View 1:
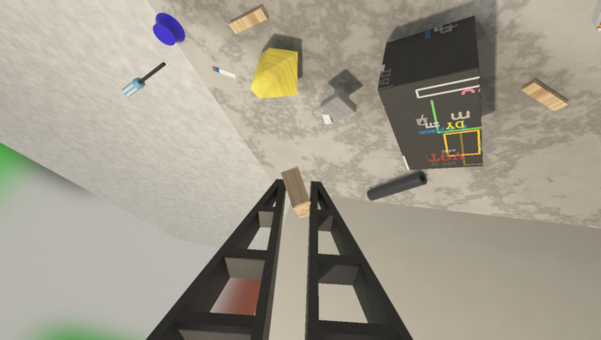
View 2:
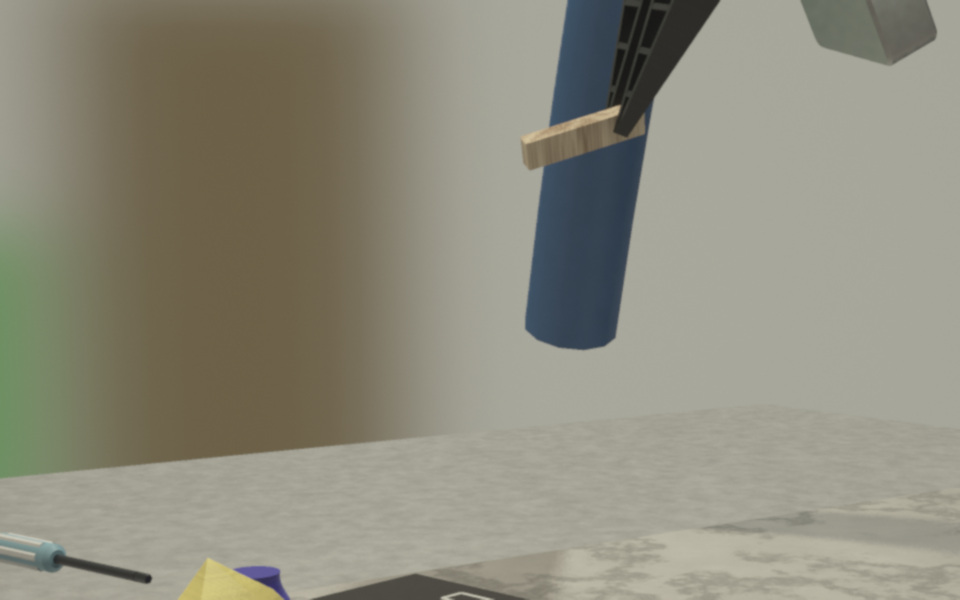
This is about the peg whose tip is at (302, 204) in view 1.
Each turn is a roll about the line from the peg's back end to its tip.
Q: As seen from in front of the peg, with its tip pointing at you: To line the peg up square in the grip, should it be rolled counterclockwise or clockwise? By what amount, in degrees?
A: 22° counterclockwise
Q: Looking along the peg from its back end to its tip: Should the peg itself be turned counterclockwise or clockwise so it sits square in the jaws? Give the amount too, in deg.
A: 22° clockwise
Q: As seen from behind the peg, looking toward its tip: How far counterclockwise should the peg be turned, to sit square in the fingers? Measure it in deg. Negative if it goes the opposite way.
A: -22
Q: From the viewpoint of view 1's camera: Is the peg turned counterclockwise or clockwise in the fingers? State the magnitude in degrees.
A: 22° counterclockwise
